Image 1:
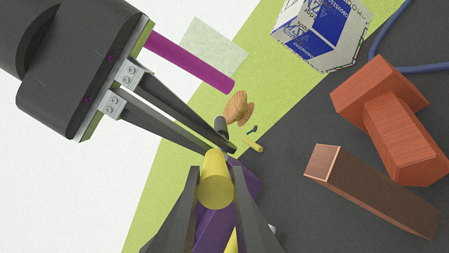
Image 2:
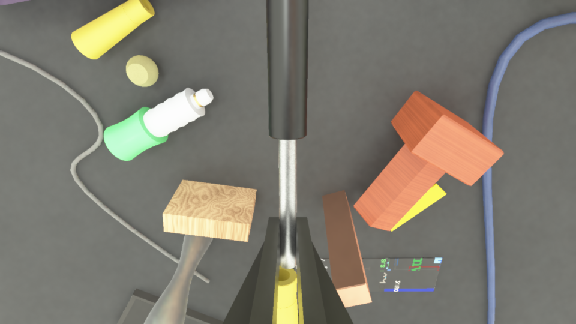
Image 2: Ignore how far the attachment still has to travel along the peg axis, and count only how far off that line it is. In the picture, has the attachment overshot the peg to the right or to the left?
It has overshot to the left.
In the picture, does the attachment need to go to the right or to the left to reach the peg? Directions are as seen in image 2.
It needs to go to the right.
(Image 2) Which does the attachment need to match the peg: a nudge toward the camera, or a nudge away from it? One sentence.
It needs a nudge away from the camera.
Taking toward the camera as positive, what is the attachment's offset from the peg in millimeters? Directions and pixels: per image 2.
5.3 mm
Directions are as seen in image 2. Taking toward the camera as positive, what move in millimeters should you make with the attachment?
-5.3 mm
